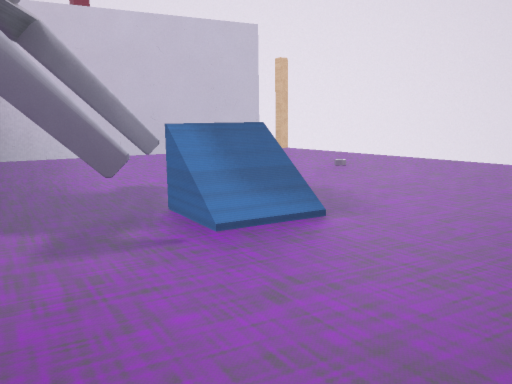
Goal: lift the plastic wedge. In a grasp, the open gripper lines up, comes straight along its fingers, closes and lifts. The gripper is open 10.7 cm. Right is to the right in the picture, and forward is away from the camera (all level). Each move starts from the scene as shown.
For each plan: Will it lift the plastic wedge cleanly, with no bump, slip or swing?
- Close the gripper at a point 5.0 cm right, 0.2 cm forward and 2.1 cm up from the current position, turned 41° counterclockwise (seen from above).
No.
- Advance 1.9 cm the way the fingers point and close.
No.
